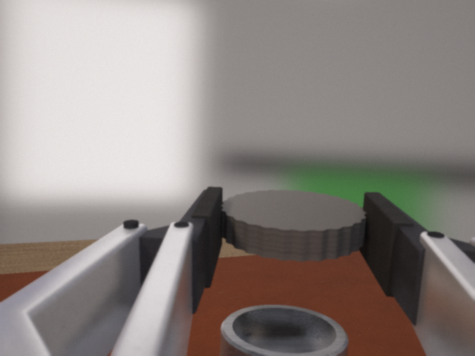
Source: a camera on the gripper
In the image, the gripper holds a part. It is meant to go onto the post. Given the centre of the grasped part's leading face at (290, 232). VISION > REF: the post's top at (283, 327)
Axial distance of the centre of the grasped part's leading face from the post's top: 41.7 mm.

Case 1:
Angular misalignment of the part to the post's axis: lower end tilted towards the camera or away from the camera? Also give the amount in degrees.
Away, 8 degrees
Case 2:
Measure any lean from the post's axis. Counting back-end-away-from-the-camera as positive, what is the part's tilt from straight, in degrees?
-8 degrees
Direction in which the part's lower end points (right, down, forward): [-0.02, 0.98, 0.22]
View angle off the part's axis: 71 degrees
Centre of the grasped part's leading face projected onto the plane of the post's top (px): (285, 327)
